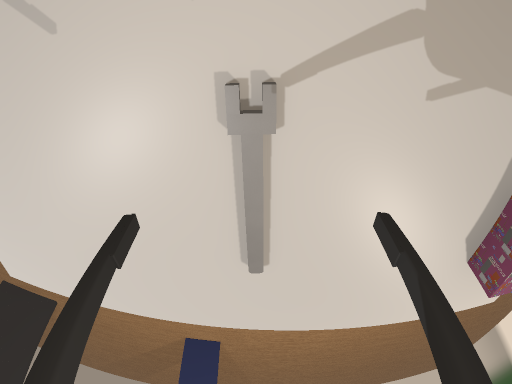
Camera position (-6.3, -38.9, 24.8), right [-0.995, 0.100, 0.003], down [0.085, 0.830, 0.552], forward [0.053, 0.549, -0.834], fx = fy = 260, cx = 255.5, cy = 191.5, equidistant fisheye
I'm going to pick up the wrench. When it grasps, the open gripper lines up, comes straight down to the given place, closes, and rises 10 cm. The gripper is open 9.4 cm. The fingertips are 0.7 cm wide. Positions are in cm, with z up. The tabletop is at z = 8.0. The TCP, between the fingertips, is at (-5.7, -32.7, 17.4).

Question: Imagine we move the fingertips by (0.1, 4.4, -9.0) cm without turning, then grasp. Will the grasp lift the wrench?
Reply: Yes.

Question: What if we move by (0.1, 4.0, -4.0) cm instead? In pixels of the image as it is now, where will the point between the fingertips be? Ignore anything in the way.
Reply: (261, 229)

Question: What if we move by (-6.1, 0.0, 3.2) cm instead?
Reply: (445, 264)
